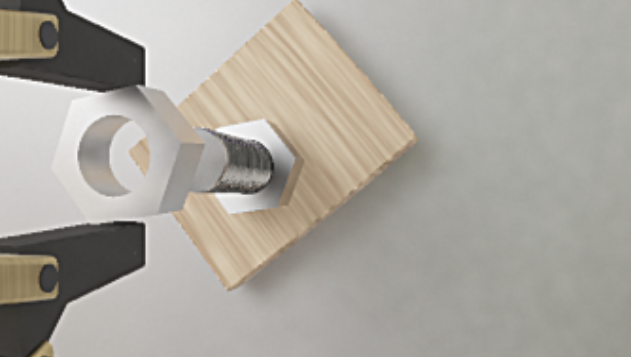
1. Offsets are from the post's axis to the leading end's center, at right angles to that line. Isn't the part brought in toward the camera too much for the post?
No
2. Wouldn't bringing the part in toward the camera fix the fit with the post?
Yes
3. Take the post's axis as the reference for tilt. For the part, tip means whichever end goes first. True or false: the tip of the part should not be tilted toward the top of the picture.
True
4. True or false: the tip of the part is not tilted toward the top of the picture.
False
